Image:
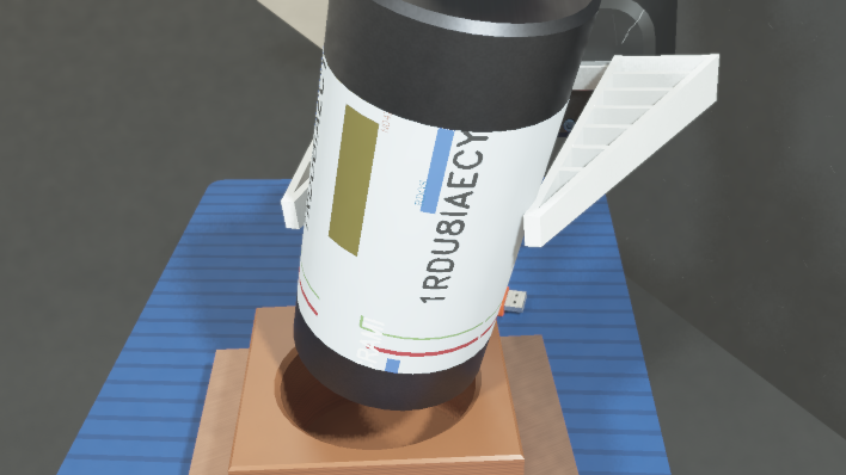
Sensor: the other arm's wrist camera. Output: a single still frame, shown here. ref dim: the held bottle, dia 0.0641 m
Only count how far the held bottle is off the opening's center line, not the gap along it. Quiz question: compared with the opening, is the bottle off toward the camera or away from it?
Away from it
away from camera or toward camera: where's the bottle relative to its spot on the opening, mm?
away from camera, 1.6 mm
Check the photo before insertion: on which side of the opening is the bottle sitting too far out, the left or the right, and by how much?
The right, 4.4 mm
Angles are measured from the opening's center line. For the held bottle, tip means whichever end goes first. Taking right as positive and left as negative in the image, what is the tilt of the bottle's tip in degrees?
-11°
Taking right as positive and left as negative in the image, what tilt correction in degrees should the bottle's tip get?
11°
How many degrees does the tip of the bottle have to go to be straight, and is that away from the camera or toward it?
9°, toward the camera
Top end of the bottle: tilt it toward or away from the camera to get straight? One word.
away
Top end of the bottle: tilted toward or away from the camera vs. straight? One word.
toward
